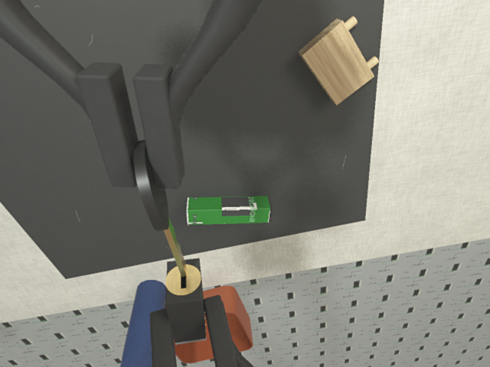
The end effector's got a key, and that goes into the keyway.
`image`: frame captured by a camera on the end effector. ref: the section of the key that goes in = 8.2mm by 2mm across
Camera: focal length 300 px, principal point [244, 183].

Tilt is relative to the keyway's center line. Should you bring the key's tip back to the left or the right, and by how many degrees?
The left, 6.8°
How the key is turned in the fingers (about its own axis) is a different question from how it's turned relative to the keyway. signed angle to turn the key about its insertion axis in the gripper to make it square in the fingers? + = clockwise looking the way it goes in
+14.3°
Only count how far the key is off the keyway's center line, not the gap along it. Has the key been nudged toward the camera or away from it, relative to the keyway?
Away from it
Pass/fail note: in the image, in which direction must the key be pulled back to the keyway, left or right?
Left
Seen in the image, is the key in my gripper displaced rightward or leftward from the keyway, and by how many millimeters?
Rightward, 1.0 mm
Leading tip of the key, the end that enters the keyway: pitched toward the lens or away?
Toward the lens
